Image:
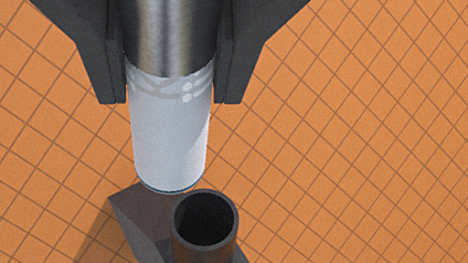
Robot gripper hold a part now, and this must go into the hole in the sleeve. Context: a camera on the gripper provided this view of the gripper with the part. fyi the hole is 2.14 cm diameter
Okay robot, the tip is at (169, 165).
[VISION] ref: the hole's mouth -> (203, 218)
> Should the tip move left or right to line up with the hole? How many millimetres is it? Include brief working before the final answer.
Tip at (169, 165), hole at (203, 218)
Gap along the axis ≈ 31.1 mm
Pushed straight in, it lands at (173, 213)
Its miss has a component of 30.0 px left
Scale that way ≈ 2.83 px/mm
Offset = 30.0 / 2.83 = 10.6 mm
So: 10.6 mm right
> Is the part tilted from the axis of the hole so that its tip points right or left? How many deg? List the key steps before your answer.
Tip at (169, 165)
50 mm back along its center line: (169, 28)
If it were straight, that would be at (159, 38)
The difference has a component of 10.4 px right
At about 4.61 px/mm, that's 10.4 / 4.61 = 2.3 mm
Its tail end leans asin(2.3 / 50) = 3° that way, so its tip points left
So: 3° left
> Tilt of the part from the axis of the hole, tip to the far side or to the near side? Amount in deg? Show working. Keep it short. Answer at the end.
Tip at (169, 165)
50 mm back along its center line: (169, 28)
If it were straight, that would be at (159, 38)
The difference has a component of 10.1 px to the far side
At about 3.45 px/mm, that's 10.1 / 3.45 = 2.9 mm
Its tail end leans asin(2.9 / 50) = 3° that way, so its tip points to the near side
So: 3° to the near side
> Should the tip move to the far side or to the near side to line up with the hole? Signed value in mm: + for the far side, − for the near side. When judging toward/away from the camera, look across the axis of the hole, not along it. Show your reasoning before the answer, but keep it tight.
Tip at (169, 165), hole at (203, 218)
Gap along the axis ≈ 31.1 mm
Pushed straight in, it lands at (173, 213)
Its miss has a component of 5.7 px to the far side
Scale that way ≈ 2.51 px/mm
Offset = 5.7 / 2.51 = 2.3 mm
So: -2.3
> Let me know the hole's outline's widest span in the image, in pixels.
61
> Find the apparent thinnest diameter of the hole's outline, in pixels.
54
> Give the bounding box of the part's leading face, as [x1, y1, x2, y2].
[135, 138, 204, 194]
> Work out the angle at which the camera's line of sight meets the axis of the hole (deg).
27
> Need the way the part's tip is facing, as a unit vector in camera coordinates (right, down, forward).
[0.00, 0.46, 0.89]
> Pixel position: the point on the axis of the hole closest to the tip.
(205, 170)
